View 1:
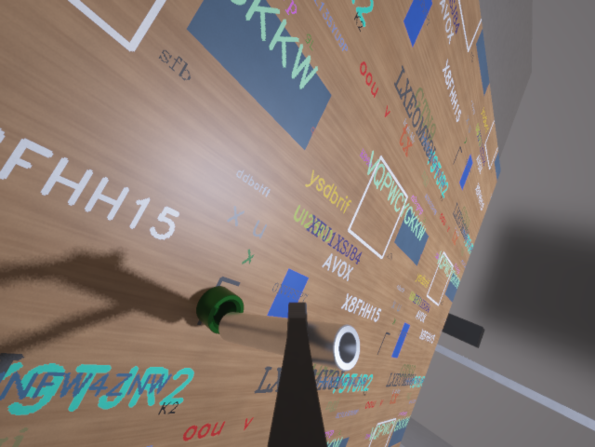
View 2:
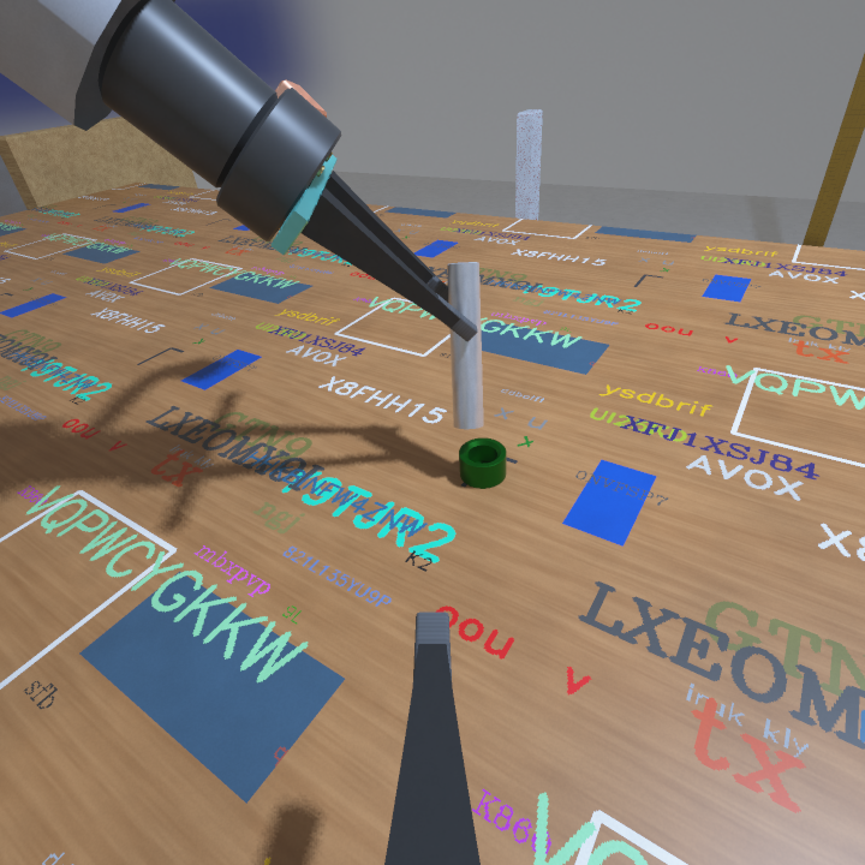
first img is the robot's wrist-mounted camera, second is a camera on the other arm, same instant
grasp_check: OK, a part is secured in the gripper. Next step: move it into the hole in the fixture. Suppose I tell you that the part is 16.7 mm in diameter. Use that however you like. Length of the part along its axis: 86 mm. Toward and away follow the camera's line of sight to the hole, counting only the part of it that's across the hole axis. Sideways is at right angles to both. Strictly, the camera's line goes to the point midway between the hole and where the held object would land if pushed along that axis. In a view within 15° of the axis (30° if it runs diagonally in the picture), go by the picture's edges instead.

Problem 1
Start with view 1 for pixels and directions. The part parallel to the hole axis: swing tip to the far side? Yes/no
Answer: no
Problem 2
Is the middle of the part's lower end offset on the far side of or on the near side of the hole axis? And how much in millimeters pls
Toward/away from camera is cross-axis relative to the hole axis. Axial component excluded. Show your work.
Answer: View 1: tip at x=231, y=326, hole at x=227, y=314
View 2: tip at x=468, y=425, hole at x=482, y=451
Let g be the gap along the axis, d the offset away from view 1's camera, and s the offset downward in view 1
s ≈ 3.8 mm
In view 1 it looks 6.5 mm out along the axis: 0.69 g + 0.72 d - 0.01 s = 6.5
In view 2 it looks 14.5 mm out along the axis: 0.78 g - 0.47 d - 0.41 s = 14.5
Solving: g = 16.5 mm, d = -6.8 mm
Final answer: near side, 6.8 mm
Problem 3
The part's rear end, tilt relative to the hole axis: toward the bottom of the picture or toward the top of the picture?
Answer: up
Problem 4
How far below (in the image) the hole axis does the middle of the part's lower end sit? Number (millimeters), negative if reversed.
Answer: 3.8
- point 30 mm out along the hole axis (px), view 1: x=255, y=336
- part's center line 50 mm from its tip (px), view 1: x=286, y=336
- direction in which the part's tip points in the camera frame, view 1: [-0.68, 0.16, 0.71]
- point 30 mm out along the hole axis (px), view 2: x=481, y=407
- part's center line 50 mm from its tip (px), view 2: x=465, y=334
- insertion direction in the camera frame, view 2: [0.07, 0.80, 0.59]
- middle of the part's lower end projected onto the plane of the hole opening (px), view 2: x=469, y=449
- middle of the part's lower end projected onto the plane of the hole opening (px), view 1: x=217, y=314
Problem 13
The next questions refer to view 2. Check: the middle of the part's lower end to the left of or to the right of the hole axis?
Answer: left
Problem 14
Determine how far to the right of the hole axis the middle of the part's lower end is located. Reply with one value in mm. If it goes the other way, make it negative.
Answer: -7.2
